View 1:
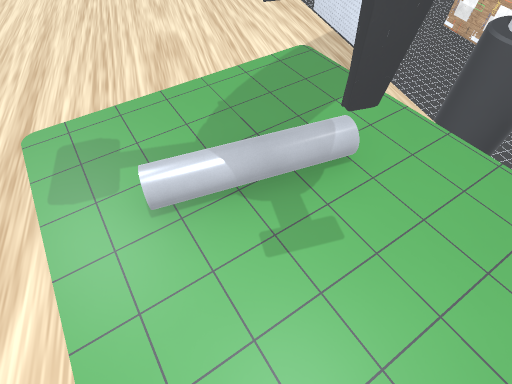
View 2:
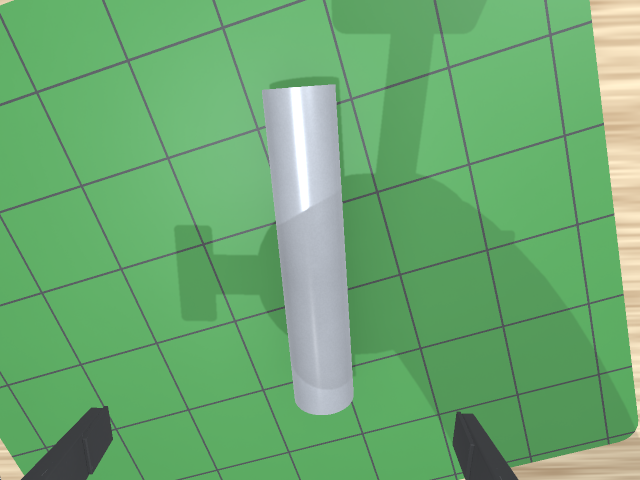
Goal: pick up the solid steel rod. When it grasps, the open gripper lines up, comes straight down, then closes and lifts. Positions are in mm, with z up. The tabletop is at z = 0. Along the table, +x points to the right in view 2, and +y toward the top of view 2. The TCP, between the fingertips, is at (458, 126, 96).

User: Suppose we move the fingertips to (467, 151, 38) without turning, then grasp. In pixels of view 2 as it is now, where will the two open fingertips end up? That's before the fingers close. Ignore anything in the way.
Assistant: (186, 274) and (444, 278)

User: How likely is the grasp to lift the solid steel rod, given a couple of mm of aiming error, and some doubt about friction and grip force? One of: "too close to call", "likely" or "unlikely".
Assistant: unlikely

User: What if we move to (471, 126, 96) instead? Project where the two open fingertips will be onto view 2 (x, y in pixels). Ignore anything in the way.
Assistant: (153, 422) and (496, 427)

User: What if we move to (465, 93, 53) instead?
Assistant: (182, 415) and (435, 419)

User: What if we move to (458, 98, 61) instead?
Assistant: (159, 419) and (423, 423)

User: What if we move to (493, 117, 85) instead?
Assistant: (233, 420) and (547, 425)
